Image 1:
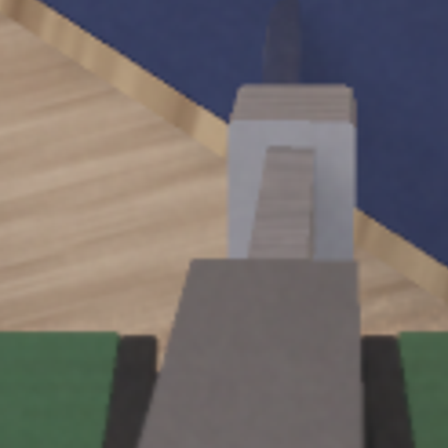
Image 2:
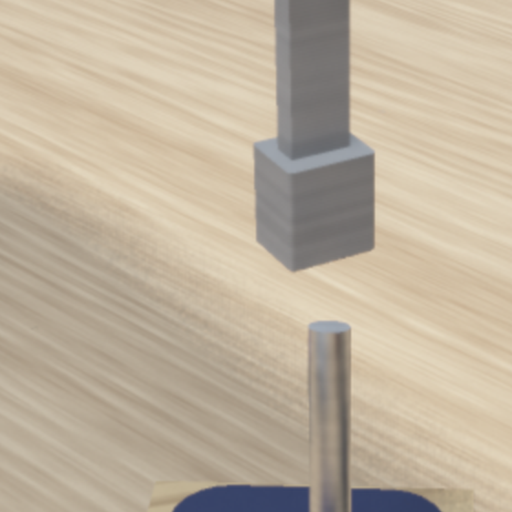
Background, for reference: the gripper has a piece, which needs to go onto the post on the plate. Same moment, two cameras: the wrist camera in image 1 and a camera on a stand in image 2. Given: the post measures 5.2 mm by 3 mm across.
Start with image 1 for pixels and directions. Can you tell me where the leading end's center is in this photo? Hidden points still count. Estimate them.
[295, 155]

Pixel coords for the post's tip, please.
[277, 134]

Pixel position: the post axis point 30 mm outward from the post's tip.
[272, 240]

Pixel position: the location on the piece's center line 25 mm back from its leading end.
[285, 245]

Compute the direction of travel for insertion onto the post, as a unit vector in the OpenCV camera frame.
[0.02, -0.16, 0.99]

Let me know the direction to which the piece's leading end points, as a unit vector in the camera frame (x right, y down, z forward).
[0.05, -0.14, 0.99]

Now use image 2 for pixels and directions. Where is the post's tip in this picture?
[329, 326]

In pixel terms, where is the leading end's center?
[315, 246]

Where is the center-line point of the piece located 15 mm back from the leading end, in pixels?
[313, 130]

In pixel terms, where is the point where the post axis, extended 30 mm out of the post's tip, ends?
[328, 95]

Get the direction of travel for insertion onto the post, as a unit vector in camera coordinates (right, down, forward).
[-0.05, 0.88, 0.47]

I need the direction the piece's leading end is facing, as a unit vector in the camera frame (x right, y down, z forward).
[-0.05, 0.87, 0.50]

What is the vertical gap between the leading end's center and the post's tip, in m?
0.010

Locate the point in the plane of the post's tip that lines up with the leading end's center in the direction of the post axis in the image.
[316, 323]

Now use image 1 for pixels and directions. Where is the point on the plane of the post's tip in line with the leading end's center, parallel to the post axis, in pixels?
[296, 124]

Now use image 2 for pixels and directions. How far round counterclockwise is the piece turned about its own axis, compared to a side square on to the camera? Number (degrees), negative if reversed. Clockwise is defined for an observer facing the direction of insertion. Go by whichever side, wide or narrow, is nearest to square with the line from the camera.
29

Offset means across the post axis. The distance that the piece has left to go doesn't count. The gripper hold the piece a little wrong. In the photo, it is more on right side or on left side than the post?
Left side

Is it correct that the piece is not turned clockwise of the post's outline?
Yes

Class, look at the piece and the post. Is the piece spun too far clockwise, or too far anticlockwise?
anticlockwise

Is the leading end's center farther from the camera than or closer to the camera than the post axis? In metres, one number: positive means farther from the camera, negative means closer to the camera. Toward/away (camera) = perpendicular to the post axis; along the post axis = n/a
0.001

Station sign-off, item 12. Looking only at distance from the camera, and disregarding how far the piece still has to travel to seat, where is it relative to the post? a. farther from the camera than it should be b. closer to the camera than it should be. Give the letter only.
a

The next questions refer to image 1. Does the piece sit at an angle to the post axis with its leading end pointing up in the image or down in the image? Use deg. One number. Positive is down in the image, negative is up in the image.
1
